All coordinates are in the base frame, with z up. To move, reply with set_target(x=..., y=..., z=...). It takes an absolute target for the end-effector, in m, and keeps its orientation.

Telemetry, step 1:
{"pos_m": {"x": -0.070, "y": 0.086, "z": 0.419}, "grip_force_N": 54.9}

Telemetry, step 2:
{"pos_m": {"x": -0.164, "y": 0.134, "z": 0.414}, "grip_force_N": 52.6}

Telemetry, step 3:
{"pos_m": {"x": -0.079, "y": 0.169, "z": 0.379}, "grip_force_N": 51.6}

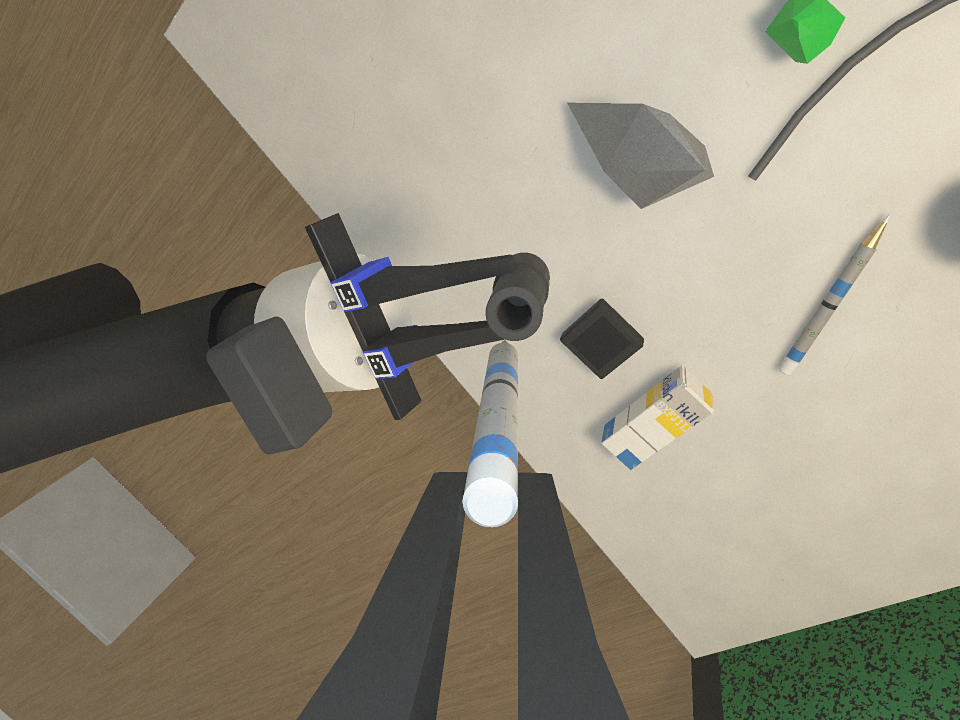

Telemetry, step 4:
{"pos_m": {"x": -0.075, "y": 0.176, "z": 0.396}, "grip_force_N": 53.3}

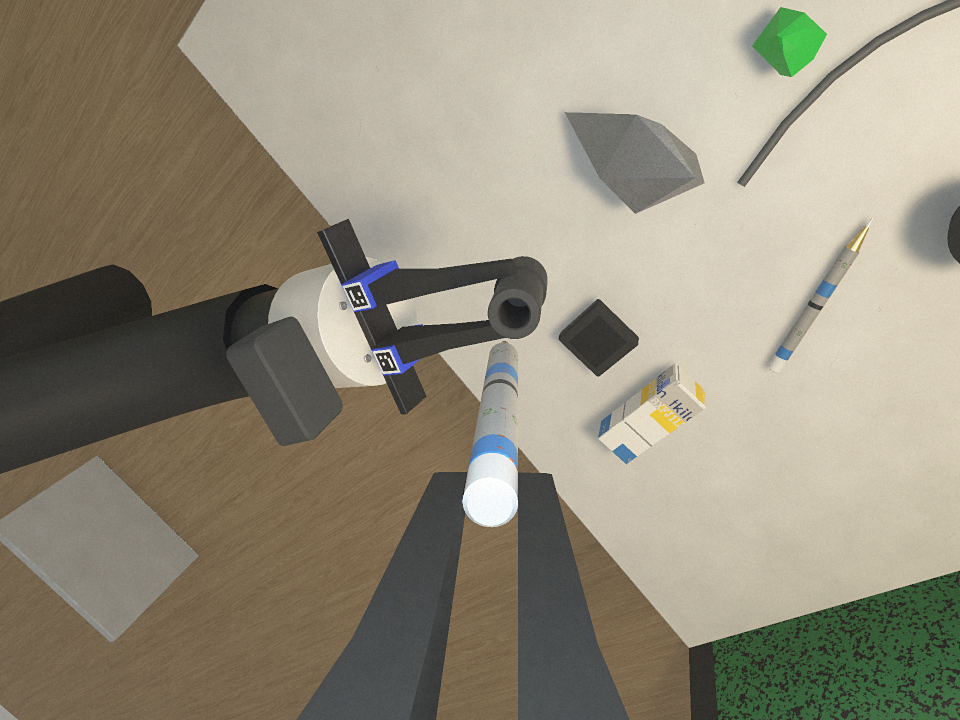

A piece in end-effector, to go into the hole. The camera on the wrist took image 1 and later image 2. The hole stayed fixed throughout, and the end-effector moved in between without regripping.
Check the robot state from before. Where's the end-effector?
{"x": -0.075, "y": 0.176, "z": 0.396}
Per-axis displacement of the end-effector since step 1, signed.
{"x": -0.005, "y": 0.090, "z": -0.023}
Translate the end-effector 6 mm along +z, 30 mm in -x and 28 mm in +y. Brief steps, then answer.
Now at {"x": -0.075, "y": 0.176, "z": 0.396}
Move by {"x": -0.030, "y": 0.028, "z": 0.006}
x: -0.075 - 0.030 = -0.105
y: 0.176 + 0.028 = 0.204
z: 0.396 + 0.006 = 0.402
Final answer: set_target(x=-0.105, y=0.204, z=0.402)
